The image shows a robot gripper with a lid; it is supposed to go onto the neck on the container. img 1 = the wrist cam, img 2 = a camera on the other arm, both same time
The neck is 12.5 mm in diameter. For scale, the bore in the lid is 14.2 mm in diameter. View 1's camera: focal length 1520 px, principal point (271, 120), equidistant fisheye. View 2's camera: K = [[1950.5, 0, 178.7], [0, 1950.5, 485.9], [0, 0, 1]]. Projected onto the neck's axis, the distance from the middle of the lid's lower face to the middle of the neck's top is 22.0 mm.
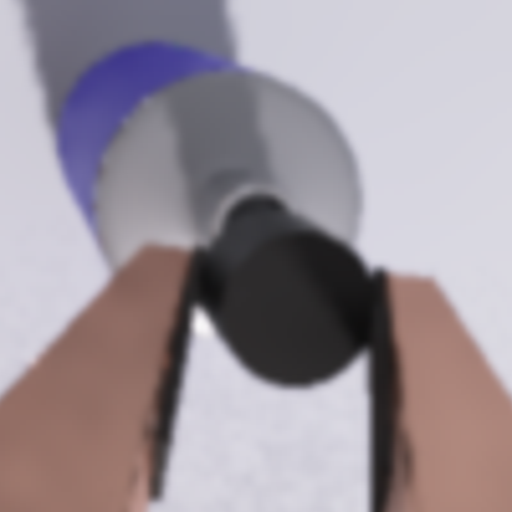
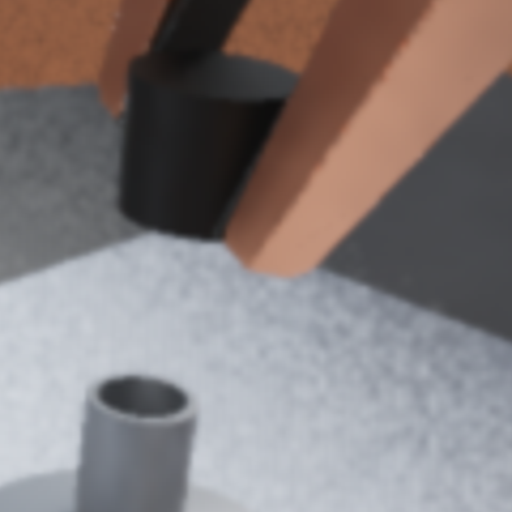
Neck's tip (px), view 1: (258, 230)
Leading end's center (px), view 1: (269, 283)
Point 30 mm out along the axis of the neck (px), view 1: (310, 275)
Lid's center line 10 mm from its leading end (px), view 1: (290, 301)
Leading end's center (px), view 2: (201, 213)
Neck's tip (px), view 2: (142, 396)
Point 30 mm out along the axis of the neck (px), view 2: (173, 132)
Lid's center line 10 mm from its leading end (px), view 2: (211, 119)
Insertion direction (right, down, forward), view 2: [-0.11, 0.87, 0.47]
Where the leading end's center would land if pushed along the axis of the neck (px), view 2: (177, 404)
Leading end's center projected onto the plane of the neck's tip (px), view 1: (235, 249)
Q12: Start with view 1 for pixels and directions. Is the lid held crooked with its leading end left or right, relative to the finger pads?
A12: Left
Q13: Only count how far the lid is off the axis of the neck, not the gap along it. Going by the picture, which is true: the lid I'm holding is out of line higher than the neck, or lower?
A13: lower
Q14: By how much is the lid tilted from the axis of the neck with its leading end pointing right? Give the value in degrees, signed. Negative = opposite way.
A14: -2
